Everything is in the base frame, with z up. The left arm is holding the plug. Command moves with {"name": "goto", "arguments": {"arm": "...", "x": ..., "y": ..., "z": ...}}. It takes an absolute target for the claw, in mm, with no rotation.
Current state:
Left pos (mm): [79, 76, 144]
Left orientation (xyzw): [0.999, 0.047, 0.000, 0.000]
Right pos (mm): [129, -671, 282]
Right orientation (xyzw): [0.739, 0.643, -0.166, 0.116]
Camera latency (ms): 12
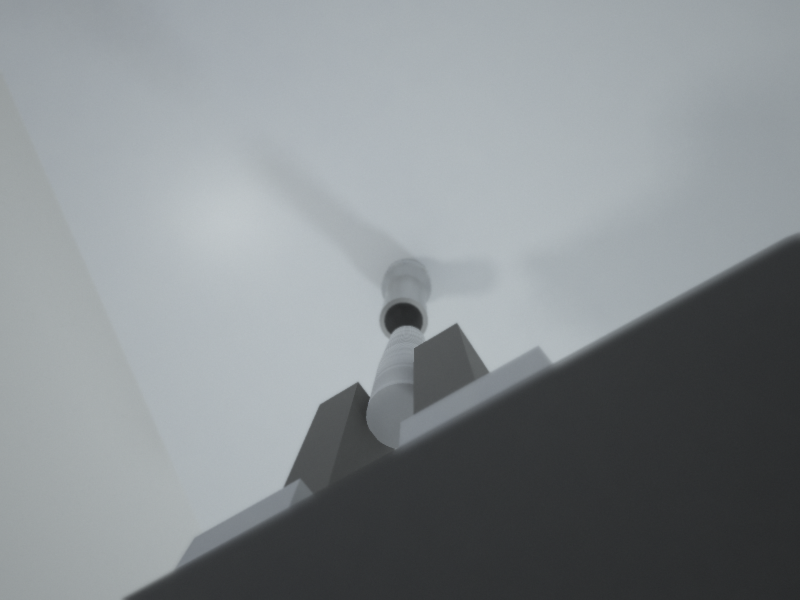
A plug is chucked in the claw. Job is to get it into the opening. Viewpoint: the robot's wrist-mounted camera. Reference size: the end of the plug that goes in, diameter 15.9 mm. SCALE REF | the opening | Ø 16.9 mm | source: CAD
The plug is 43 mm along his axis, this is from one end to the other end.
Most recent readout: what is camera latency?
12 ms
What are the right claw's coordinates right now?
[129, -671, 282]
